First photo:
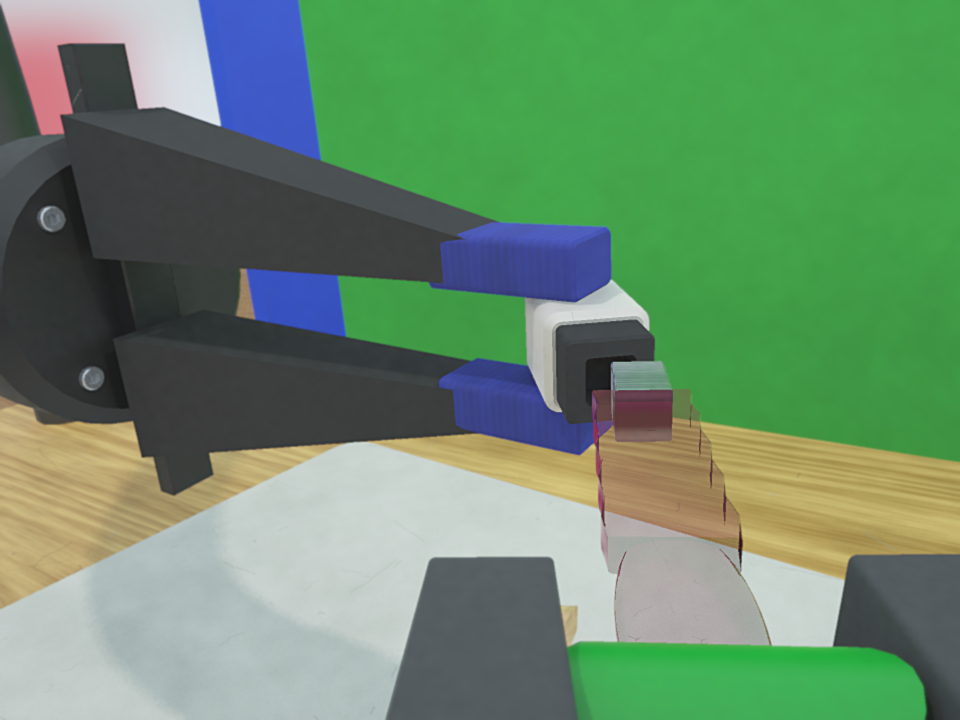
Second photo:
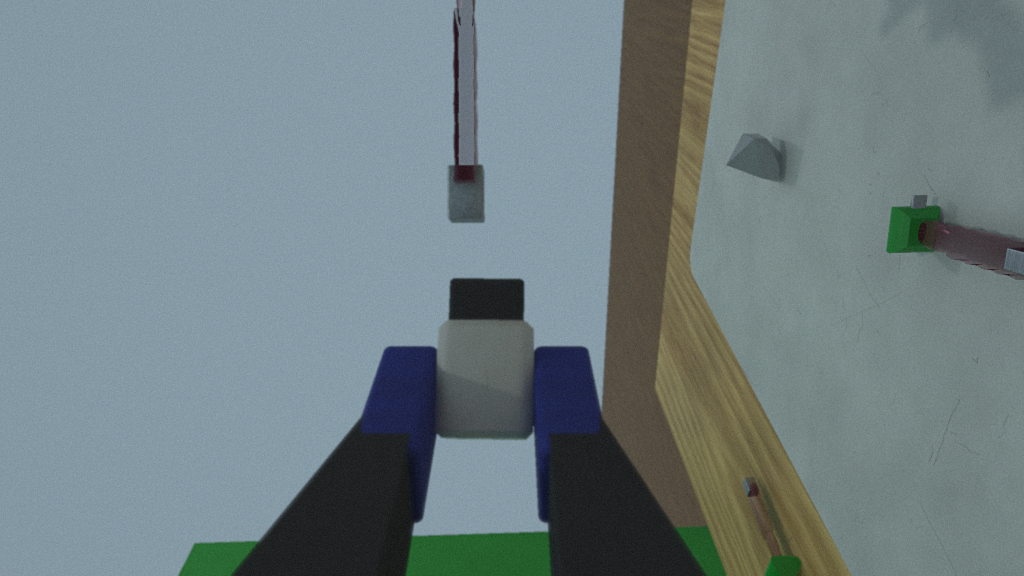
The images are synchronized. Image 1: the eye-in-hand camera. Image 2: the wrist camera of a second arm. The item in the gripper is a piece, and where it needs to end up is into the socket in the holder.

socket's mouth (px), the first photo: [610, 380]
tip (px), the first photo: [636, 384]
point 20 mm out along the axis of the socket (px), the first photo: [660, 451]
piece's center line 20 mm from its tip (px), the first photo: [654, 467]
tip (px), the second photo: [466, 220]
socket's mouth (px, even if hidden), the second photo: [488, 286]
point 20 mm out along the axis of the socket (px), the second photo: [491, 171]
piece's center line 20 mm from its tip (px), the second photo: [466, 101]
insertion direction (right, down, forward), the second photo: [-0.01, 0.97, -0.24]
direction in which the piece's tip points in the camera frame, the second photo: [0.01, 1.00, -0.03]
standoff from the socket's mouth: 11.2 mm
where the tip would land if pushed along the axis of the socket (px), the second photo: [464, 286]
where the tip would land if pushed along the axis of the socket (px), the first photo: [610, 351]
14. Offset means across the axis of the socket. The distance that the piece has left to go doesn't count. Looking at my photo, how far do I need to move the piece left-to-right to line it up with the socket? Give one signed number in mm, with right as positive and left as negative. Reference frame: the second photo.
+3.9 mm
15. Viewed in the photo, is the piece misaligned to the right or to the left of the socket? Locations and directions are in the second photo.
Left
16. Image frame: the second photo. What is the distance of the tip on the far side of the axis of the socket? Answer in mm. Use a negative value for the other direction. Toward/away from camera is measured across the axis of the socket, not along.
+0.3
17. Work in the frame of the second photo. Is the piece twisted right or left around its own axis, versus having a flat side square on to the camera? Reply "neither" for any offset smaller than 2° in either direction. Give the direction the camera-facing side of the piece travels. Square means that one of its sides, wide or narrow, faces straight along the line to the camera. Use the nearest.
left
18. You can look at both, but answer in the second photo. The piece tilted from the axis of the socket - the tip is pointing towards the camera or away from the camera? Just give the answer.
away
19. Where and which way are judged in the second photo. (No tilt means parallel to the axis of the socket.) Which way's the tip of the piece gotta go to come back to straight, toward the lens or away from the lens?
Toward
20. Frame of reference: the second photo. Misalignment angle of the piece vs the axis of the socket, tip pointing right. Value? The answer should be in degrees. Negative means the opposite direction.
+2
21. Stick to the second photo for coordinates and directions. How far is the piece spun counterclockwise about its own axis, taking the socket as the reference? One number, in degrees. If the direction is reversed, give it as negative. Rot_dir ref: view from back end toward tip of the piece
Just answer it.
0
